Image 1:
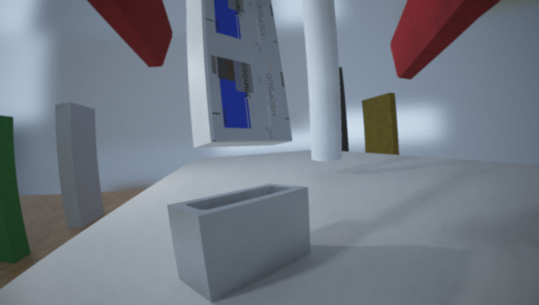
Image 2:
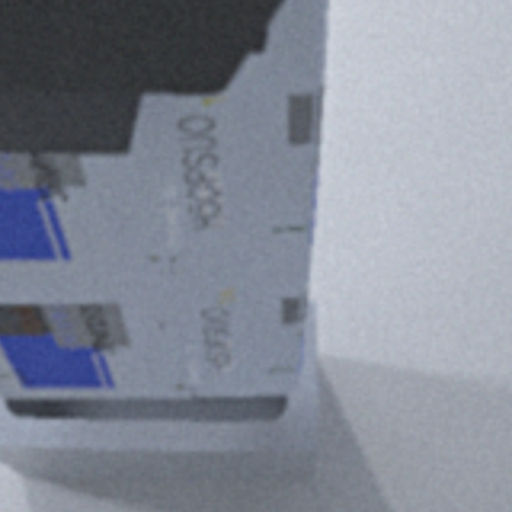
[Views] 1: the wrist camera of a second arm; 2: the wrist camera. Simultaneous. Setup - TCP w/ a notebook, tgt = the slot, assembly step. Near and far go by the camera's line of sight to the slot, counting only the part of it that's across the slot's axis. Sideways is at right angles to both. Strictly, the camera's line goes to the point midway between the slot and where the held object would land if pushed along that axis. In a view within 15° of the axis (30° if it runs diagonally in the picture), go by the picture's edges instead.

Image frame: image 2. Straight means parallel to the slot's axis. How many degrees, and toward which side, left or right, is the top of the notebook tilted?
5 degrees, right

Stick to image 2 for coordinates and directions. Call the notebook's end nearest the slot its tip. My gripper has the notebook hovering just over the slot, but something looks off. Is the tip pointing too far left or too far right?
Too far left.

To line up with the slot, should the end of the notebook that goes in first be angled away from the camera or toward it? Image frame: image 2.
away

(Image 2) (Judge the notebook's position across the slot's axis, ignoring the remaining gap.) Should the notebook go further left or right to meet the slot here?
left

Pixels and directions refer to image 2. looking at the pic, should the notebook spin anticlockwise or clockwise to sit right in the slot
clockwise

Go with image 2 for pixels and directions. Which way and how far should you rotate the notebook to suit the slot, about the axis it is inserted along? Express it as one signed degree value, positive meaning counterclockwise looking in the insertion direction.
-2°

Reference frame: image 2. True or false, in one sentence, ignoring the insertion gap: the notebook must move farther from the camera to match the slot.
True, it must move farther from the camera.

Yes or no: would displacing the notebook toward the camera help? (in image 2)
No

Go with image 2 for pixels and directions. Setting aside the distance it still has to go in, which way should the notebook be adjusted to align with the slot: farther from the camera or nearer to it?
Farther
